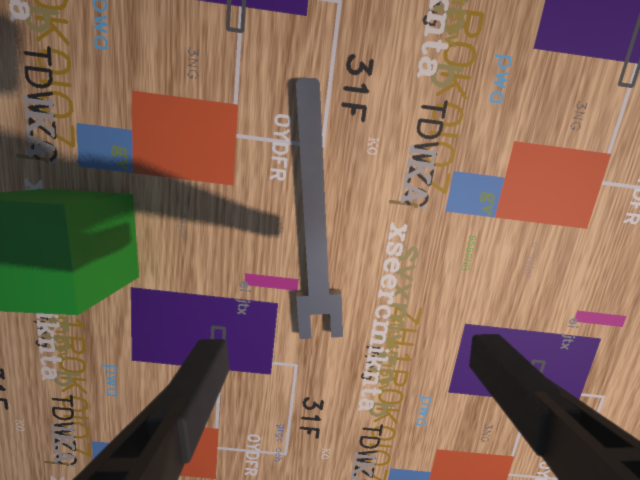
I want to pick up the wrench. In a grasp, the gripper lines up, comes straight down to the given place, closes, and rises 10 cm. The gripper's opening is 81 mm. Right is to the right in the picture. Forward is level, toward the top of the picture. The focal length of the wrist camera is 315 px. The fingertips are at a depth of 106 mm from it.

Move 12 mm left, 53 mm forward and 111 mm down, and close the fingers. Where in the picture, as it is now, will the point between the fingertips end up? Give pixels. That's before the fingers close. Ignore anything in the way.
(315, 179)

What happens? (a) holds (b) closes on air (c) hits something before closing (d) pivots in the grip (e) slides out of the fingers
a

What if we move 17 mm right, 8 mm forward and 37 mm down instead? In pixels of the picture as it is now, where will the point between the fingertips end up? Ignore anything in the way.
(378, 289)

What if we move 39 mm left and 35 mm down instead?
(253, 308)

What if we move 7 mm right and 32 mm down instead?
(358, 311)
